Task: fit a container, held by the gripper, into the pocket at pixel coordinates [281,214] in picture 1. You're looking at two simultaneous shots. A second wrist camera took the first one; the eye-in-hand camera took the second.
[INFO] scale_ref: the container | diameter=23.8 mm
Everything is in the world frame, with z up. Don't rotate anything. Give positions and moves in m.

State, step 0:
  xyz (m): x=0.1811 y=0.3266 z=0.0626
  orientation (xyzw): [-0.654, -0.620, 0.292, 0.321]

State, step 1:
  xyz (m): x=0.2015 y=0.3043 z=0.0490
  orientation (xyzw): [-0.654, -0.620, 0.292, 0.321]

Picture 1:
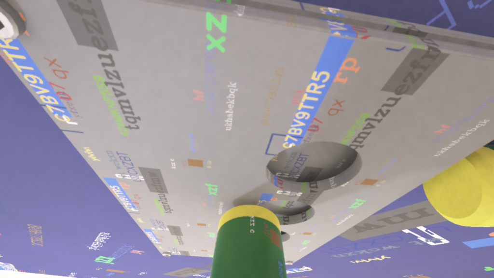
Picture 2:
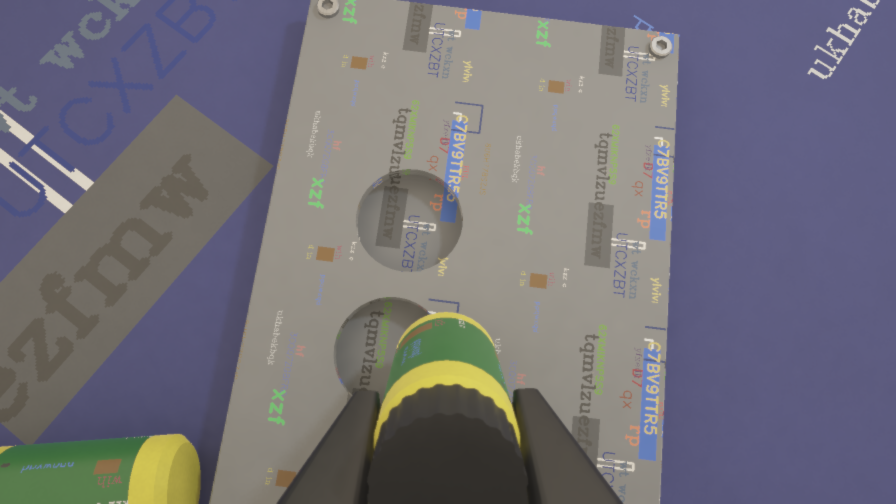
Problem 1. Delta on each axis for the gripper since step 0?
x=0.0204 y=-0.0223 z=-0.0136
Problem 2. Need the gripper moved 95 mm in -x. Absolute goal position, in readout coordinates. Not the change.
x=0.1065 y=0.3043 z=0.0490
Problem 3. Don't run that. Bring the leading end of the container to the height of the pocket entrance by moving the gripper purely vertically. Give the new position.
x=0.2015 y=0.3043 z=0.0440
